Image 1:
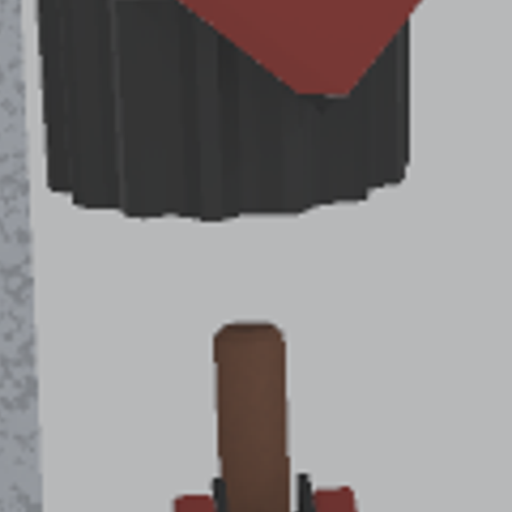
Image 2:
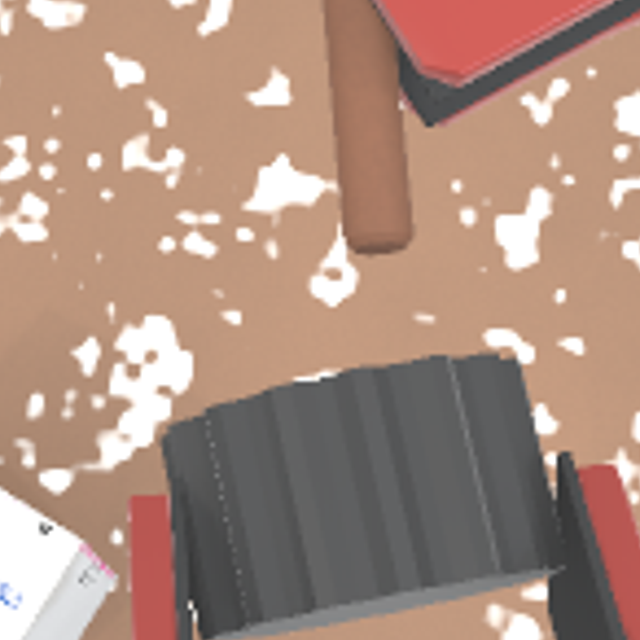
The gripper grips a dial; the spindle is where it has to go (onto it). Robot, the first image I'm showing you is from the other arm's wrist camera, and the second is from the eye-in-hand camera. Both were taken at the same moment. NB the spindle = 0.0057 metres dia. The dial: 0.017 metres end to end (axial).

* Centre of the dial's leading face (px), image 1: (226, 171)
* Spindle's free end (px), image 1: (248, 326)
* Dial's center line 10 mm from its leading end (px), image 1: (222, 49)
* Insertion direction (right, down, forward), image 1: [0.06, 0.98, 0.19]
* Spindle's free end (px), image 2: (379, 248)
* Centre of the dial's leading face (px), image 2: (338, 401)
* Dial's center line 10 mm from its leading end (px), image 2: (365, 524)
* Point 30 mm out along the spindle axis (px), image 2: (414, 622)
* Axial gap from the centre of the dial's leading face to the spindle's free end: 12.1 mm
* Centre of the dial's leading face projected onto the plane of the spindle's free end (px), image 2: (325, 255)
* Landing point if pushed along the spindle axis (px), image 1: (232, 316)
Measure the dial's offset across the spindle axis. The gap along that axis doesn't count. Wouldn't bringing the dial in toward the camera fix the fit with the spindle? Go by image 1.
Yes
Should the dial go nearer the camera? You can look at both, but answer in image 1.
Yes
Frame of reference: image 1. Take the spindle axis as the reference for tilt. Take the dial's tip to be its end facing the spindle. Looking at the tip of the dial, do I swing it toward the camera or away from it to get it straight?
Toward
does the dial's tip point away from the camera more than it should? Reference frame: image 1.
yes
